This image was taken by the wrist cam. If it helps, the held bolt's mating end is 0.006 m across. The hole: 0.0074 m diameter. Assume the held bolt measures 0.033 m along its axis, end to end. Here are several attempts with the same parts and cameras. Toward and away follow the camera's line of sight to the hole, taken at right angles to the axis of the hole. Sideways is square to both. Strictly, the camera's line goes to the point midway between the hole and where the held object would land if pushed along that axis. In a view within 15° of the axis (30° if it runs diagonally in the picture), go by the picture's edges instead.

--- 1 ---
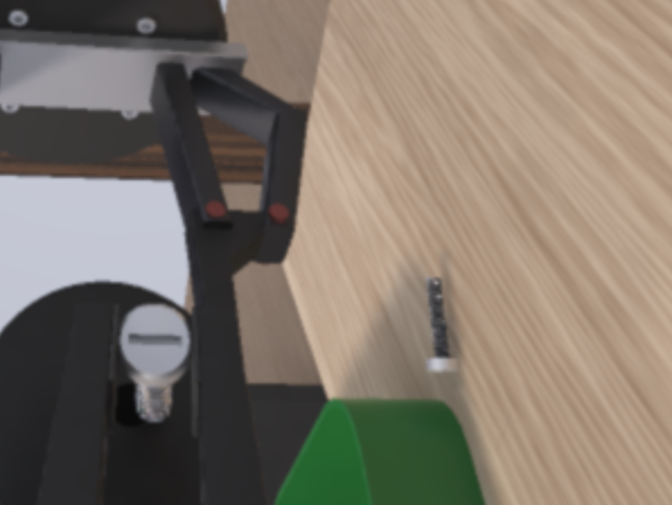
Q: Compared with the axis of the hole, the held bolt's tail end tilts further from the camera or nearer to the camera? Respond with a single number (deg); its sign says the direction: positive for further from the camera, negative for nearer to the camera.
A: -5
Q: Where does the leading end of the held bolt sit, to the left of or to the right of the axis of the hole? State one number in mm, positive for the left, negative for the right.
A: -3.7
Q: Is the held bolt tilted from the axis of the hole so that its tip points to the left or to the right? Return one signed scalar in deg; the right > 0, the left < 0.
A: 8
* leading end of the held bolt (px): (153, 404)
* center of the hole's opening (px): (129, 405)

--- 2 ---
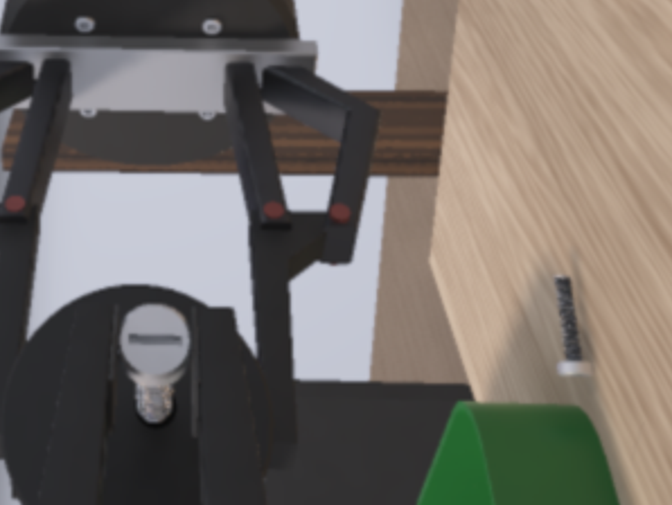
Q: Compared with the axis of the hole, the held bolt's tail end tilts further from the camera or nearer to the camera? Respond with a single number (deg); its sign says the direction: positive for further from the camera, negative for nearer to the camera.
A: 0
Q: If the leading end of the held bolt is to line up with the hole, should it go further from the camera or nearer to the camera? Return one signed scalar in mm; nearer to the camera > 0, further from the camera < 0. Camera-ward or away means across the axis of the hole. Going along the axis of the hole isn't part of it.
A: -0.5
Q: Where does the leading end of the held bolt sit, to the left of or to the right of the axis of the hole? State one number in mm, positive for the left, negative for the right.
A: 0.3
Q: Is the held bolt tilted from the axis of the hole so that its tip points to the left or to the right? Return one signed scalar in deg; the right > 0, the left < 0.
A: 0
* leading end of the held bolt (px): (154, 404)
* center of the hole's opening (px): (155, 406)

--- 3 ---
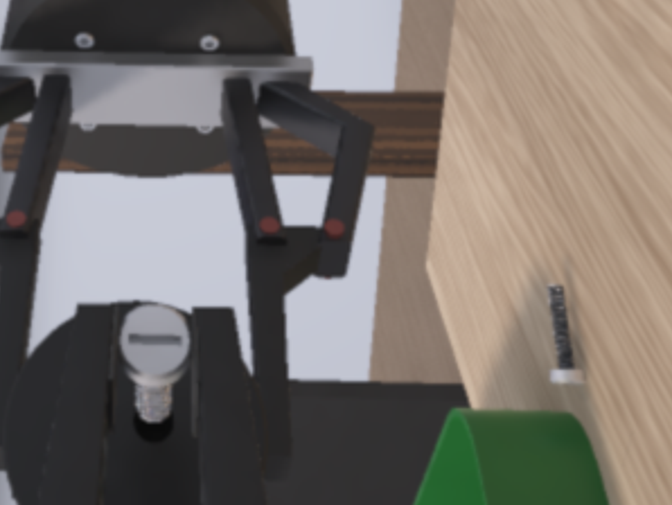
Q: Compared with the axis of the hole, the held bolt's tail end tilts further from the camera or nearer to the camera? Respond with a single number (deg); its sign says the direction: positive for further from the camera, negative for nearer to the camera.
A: 0
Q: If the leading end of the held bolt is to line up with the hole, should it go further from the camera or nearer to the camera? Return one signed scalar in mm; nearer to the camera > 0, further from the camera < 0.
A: 0.0
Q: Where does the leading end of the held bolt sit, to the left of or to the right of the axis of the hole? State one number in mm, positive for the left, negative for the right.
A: 0.0
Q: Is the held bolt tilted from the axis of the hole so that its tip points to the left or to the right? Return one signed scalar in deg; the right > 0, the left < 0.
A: 0
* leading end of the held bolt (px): (153, 404)
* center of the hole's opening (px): (153, 421)

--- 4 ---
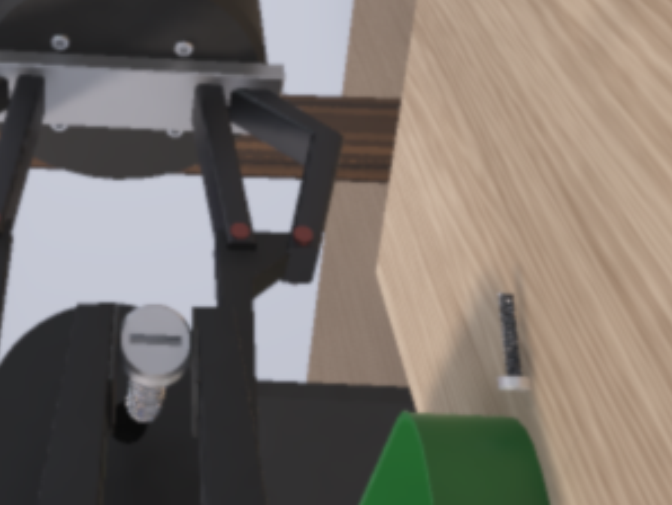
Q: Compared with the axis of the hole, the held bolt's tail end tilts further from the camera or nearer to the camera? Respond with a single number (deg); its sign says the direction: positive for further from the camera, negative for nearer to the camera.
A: 0
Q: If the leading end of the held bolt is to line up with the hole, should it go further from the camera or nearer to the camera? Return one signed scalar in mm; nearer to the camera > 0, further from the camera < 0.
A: -0.1
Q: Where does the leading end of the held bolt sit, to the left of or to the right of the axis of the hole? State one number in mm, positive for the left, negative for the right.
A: -2.4
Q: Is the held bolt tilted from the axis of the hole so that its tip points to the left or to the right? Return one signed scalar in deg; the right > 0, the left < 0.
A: 0
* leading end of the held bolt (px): (144, 404)
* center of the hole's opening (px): (127, 422)

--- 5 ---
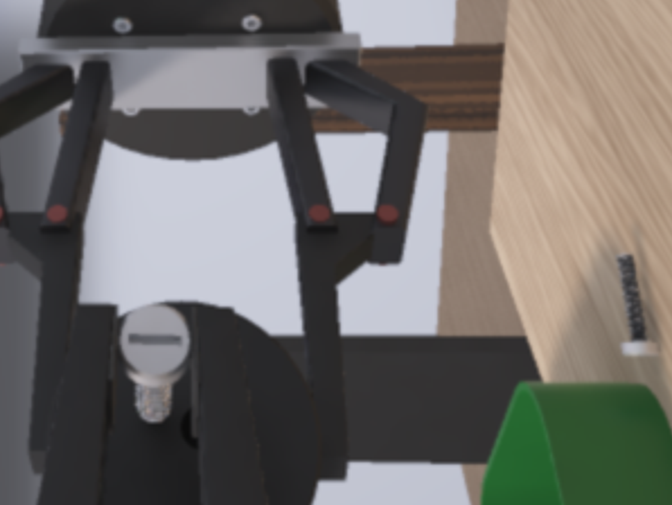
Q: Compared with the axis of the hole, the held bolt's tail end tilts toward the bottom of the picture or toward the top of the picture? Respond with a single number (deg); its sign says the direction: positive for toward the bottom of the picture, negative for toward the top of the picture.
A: -2
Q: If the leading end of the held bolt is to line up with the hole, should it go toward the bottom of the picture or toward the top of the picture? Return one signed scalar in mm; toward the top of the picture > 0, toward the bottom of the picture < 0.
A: -2.9
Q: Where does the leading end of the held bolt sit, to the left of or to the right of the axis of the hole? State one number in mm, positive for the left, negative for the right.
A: 8.0
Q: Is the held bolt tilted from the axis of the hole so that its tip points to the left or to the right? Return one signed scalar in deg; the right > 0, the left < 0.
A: -4
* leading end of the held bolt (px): (153, 404)
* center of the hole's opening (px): (201, 427)

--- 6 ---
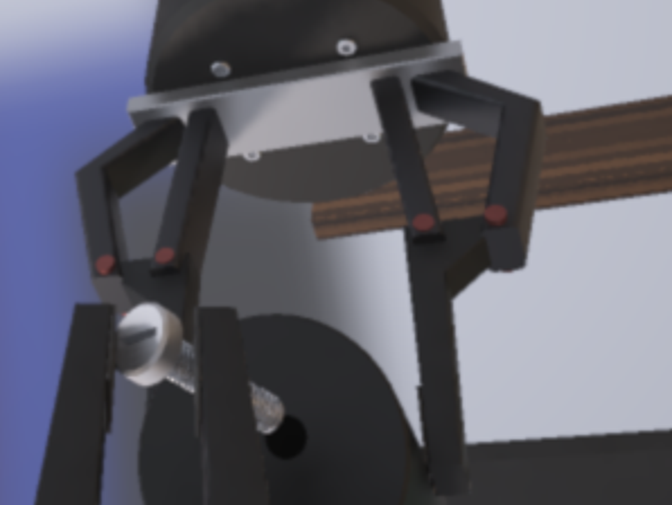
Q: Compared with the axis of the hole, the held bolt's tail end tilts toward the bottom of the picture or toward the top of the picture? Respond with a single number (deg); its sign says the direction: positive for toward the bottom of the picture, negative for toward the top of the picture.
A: -5
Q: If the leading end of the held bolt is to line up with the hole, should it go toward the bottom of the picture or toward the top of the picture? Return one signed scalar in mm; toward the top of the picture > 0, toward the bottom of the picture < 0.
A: 0.0
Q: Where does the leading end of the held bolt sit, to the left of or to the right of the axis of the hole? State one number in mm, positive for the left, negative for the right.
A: 0.0
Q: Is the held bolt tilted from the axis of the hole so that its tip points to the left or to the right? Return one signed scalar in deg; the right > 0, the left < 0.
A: 22
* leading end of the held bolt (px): (269, 414)
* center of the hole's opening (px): (286, 436)

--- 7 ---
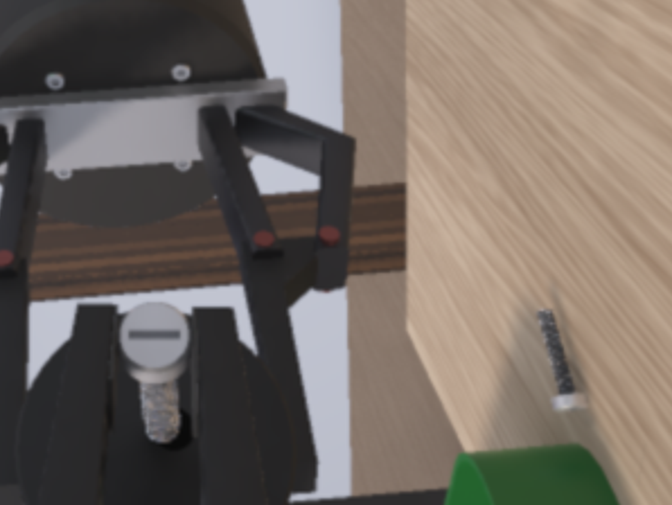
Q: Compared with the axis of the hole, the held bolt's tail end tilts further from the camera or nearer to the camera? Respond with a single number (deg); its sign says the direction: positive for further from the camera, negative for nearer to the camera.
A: 1
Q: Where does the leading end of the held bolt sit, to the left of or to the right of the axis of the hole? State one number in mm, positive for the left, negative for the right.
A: 2.0
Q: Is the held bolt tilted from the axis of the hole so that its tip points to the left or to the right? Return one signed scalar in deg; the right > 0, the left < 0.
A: 2
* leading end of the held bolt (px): (161, 425)
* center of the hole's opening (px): (173, 428)

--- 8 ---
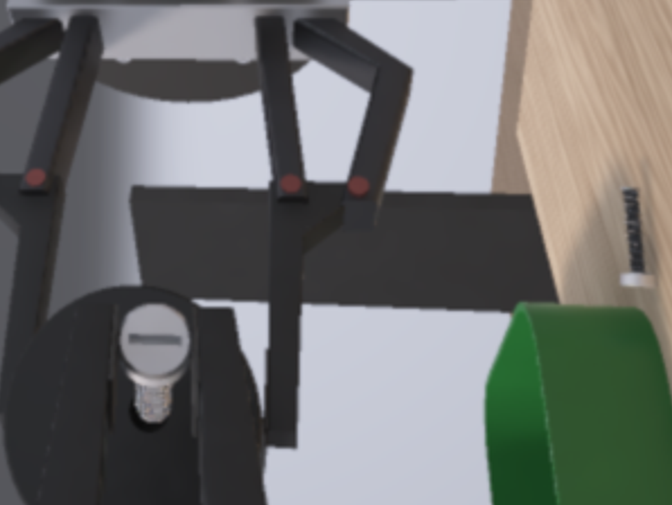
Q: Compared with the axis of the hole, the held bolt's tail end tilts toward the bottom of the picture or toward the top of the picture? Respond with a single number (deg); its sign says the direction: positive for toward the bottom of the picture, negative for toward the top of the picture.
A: -10
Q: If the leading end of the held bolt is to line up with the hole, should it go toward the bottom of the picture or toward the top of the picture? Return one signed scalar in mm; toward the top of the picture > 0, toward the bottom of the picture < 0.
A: 0.2
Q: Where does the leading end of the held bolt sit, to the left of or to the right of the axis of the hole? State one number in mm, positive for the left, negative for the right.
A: -2.1
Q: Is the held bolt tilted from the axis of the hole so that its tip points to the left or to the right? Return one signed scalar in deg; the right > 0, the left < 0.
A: -7
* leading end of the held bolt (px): (153, 404)
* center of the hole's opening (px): (149, 410)
